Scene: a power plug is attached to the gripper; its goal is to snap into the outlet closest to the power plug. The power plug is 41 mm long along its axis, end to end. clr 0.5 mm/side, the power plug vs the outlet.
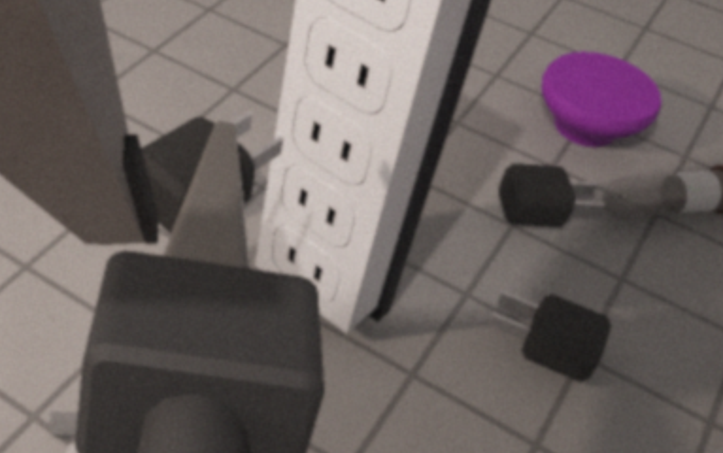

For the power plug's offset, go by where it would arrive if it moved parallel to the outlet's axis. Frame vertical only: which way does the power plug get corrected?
Toward the top
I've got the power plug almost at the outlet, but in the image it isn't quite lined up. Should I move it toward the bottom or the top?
top
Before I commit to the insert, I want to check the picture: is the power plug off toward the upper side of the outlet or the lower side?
It's off toward the lower side in the picture.
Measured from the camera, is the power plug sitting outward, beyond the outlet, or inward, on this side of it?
Outward
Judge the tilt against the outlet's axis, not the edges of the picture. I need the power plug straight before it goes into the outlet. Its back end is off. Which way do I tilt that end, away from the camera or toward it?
Toward the camera.
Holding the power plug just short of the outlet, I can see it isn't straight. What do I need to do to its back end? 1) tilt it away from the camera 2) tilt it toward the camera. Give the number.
2
